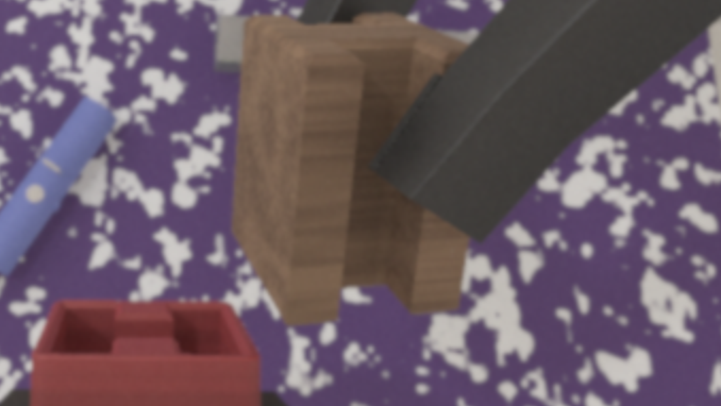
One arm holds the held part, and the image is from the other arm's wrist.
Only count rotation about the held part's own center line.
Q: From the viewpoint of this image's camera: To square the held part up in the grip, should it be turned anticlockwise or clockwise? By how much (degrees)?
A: 5° anticlockwise
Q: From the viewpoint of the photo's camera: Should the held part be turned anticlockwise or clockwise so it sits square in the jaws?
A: Anticlockwise
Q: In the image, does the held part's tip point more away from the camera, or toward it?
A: Away
